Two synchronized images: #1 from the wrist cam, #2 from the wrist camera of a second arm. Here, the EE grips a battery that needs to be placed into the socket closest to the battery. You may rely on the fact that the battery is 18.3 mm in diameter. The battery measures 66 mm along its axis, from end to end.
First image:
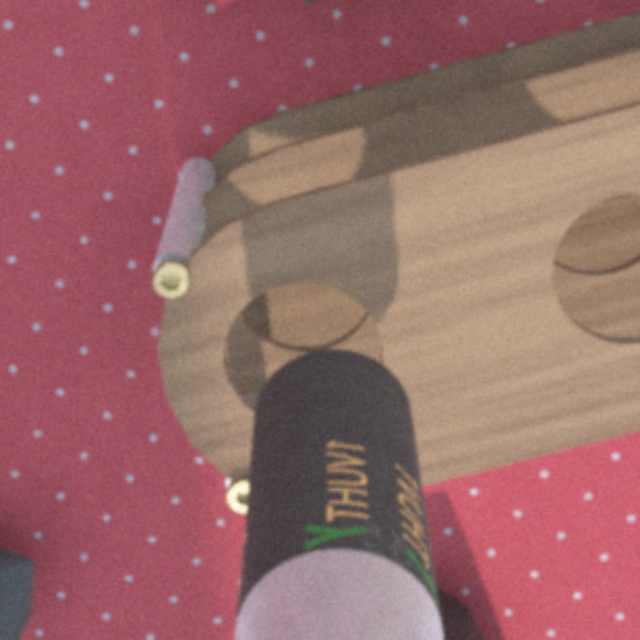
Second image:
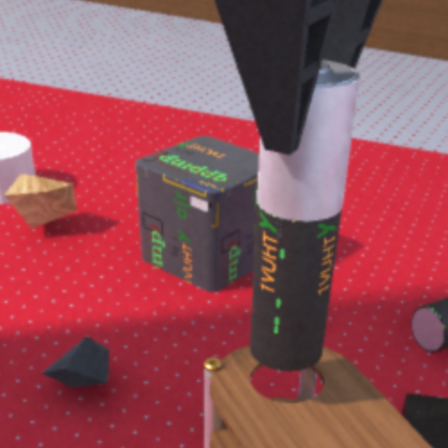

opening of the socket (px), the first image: (303, 356)
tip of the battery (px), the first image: (333, 419)
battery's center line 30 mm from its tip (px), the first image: (337, 578)
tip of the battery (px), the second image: (286, 350)
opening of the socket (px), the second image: (287, 379)
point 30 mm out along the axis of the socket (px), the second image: (296, 279)
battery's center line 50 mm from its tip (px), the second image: (304, 150)
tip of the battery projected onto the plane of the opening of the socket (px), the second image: (282, 387)
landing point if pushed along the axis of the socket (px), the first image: (331, 370)

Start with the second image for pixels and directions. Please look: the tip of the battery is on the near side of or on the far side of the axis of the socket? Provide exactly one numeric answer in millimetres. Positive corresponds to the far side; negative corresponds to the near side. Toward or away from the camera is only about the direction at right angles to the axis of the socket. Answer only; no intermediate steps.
-3.9
